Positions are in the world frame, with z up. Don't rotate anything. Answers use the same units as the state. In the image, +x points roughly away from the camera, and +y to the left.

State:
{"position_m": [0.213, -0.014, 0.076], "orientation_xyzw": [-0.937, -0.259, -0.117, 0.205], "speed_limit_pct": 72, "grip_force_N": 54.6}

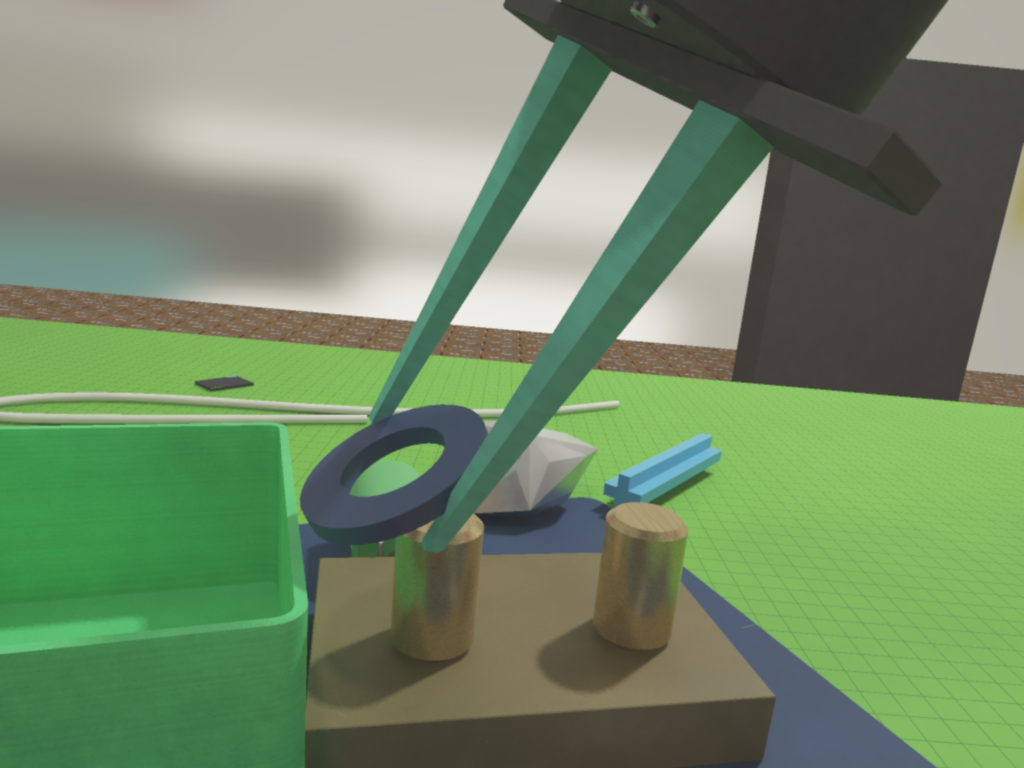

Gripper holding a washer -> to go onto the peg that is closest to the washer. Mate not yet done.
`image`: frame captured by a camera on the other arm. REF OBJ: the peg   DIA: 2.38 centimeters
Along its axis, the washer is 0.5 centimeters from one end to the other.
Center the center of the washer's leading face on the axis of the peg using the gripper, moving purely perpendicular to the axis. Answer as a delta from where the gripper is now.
[0.019, -0.009, 0.000]

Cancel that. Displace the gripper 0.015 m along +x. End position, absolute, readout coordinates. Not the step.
[0.228, -0.014, 0.076]
